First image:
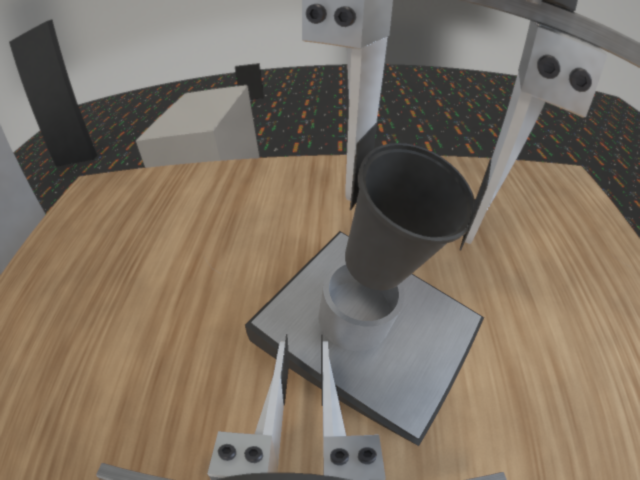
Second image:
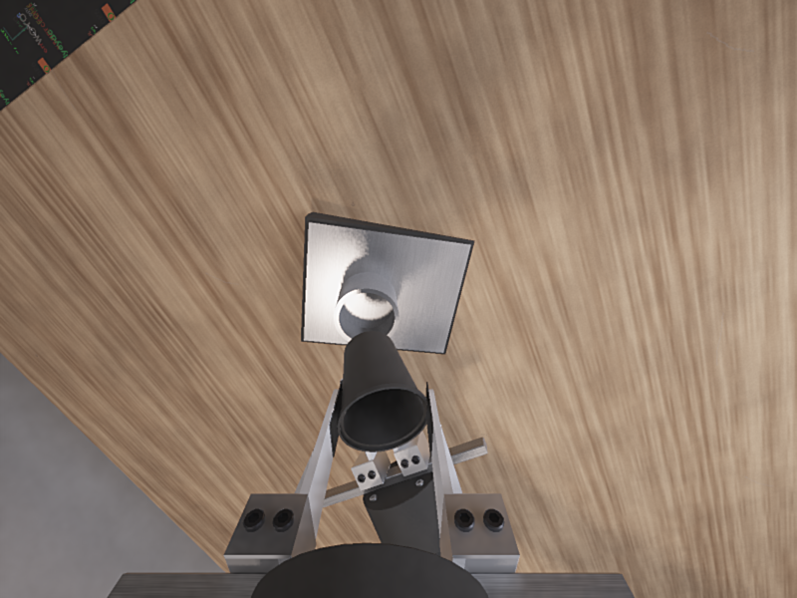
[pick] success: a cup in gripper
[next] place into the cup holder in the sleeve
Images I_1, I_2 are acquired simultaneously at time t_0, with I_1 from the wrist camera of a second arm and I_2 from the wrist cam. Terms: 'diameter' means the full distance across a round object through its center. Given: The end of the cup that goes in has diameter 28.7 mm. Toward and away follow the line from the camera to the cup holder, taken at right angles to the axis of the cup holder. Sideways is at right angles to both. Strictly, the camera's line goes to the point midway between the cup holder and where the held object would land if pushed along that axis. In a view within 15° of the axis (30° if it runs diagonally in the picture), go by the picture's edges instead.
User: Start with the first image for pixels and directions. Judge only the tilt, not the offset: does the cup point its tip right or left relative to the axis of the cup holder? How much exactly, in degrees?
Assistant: left, 8°
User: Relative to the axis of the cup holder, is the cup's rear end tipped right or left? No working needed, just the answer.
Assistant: right
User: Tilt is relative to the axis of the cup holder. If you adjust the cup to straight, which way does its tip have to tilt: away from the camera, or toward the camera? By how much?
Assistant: Toward the camera, 7 degrees
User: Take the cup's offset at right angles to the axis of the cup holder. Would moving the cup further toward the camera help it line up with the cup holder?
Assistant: No
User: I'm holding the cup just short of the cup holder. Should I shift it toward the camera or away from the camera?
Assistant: I should shift it away from the camera.
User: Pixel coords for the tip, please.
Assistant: (376, 260)
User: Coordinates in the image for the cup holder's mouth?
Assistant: (364, 289)
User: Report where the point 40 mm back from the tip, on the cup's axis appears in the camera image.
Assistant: (411, 202)
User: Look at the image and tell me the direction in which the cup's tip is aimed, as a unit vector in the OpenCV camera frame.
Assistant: [-0.16, 0.52, 0.84]
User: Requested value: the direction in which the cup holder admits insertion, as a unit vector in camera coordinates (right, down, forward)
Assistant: [-0.08, 0.65, 0.76]
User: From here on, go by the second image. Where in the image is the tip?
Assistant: (369, 351)
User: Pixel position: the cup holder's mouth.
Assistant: (366, 318)
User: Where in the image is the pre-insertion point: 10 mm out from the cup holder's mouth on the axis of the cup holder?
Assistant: (366, 326)
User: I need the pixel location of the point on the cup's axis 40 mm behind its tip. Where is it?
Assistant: (381, 406)
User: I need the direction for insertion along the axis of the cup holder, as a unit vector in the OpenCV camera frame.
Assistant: [-0.08, -0.42, 0.90]
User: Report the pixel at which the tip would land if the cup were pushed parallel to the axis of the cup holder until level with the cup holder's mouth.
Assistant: (369, 325)
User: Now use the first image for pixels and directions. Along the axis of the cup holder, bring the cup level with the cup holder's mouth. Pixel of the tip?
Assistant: (364, 297)
